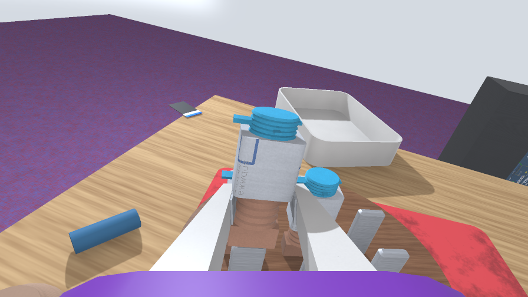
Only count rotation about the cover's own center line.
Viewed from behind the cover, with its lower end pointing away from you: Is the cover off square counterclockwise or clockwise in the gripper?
counterclockwise

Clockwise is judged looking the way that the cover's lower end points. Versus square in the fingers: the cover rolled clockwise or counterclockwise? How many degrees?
counterclockwise, 6°
